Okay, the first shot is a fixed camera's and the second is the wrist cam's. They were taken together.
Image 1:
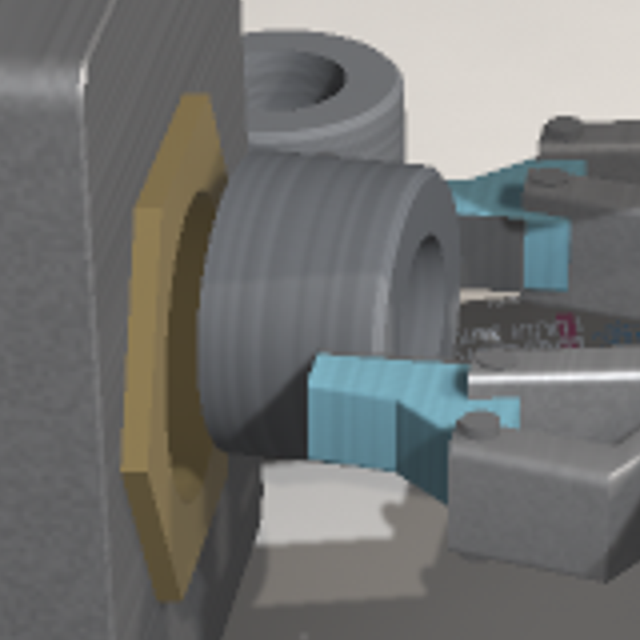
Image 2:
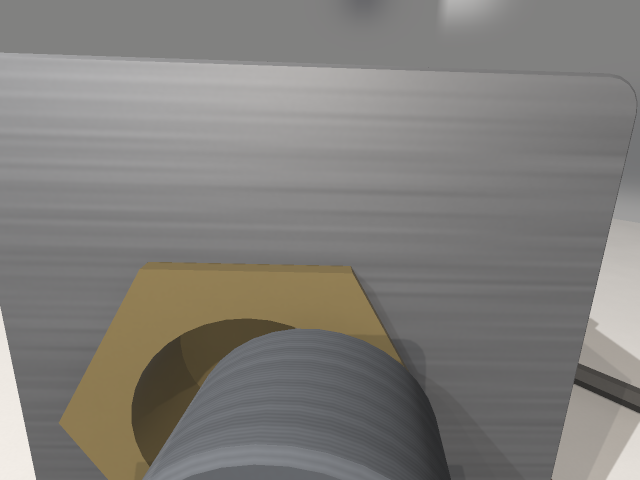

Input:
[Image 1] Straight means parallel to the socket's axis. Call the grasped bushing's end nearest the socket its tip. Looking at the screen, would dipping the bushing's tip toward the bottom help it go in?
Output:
Yes
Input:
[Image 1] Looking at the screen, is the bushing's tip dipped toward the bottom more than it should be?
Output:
No
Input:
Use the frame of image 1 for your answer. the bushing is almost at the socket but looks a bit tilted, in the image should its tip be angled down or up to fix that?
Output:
its tip should be angled down.
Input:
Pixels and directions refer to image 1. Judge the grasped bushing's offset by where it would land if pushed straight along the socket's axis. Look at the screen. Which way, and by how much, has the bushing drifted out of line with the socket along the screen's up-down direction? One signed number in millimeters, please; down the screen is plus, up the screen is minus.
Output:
-5.7 mm
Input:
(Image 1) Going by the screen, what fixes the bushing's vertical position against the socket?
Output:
Bring it lower
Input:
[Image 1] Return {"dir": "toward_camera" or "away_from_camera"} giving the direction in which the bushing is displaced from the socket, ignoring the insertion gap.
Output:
{"dir": "away_from_camera"}
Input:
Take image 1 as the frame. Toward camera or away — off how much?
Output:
8.2 mm away from the camera.
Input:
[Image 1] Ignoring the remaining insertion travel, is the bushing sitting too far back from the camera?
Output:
Yes.
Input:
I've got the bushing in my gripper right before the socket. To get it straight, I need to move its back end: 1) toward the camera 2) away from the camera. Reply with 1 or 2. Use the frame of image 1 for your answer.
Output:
2
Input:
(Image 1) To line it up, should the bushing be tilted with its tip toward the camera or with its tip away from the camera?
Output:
Tilt it 6° with its tip toward the camera.
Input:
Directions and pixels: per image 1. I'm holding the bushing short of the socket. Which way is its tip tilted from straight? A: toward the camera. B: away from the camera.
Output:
B
